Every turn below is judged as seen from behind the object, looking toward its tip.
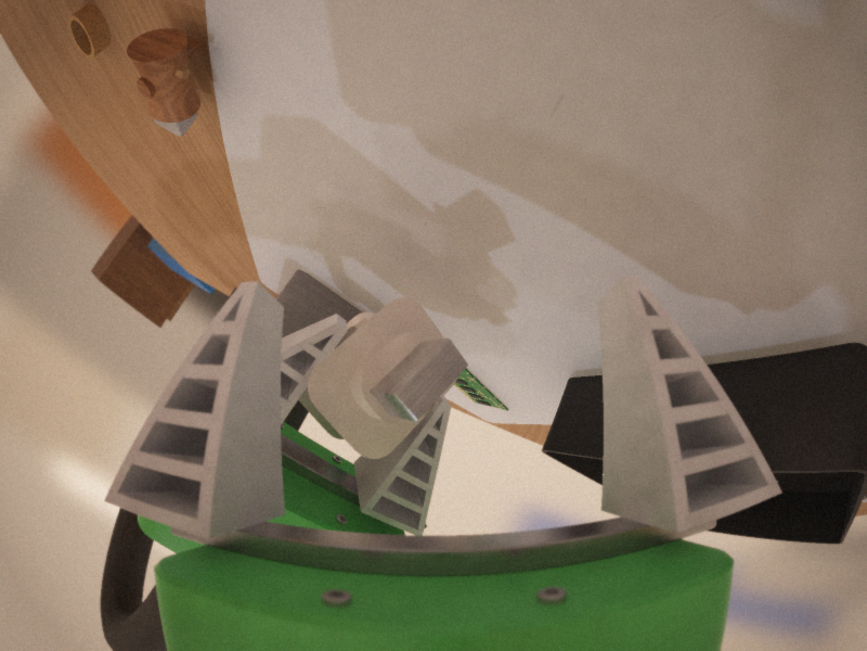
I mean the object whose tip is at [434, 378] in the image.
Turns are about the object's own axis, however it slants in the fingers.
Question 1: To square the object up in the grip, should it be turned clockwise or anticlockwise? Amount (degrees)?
15° clockwise
